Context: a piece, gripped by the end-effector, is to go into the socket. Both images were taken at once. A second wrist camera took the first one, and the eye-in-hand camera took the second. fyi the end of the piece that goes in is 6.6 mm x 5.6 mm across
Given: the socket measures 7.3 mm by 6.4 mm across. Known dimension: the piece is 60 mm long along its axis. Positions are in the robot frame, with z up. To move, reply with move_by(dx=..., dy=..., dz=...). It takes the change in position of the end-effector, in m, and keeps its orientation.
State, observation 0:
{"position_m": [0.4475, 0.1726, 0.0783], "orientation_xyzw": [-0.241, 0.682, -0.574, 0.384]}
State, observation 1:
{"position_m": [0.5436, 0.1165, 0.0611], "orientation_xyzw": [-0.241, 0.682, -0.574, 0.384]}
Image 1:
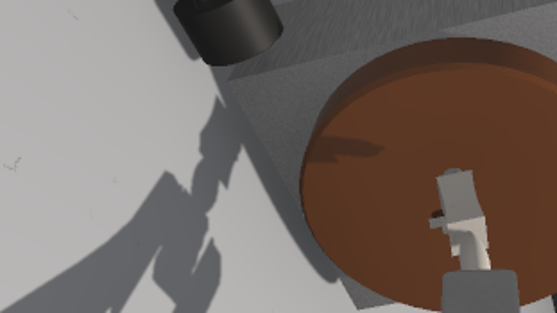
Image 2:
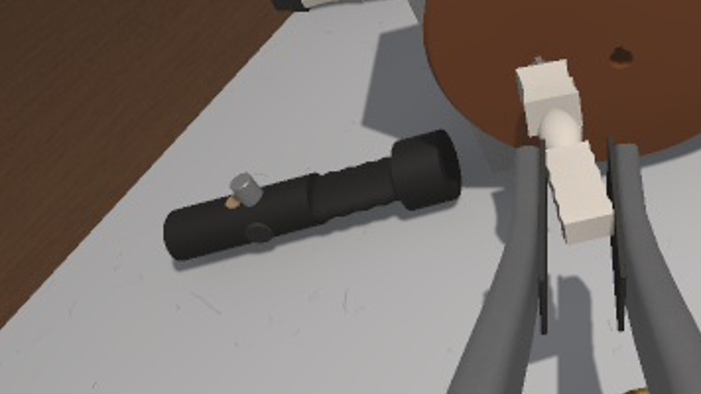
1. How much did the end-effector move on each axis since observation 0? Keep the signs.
[0.0961, -0.0561, -0.0172]
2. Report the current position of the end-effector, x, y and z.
[0.5436, 0.1165, 0.0611]
